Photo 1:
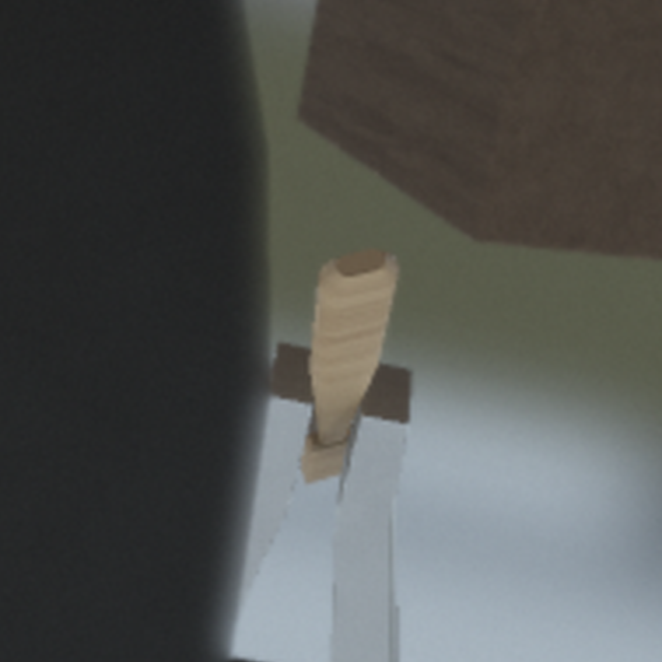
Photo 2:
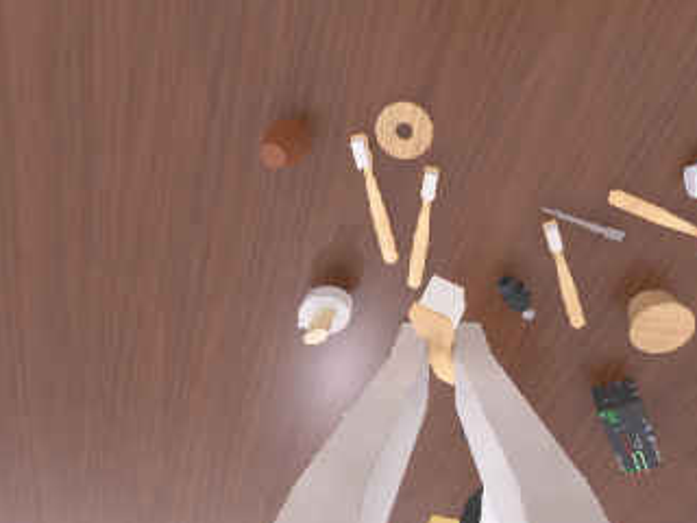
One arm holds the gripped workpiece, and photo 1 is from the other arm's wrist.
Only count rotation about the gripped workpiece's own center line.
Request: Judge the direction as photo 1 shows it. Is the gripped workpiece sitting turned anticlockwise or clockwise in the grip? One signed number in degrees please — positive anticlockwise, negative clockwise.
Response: 26.6
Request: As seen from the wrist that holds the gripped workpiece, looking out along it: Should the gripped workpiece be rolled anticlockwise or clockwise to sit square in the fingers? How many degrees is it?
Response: anticlockwise, 26.6°
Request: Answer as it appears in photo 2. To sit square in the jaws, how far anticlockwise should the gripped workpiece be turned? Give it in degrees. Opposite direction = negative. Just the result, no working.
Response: 26.6
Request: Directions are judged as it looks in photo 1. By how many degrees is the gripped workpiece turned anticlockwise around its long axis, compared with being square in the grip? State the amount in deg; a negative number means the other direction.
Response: 26.6
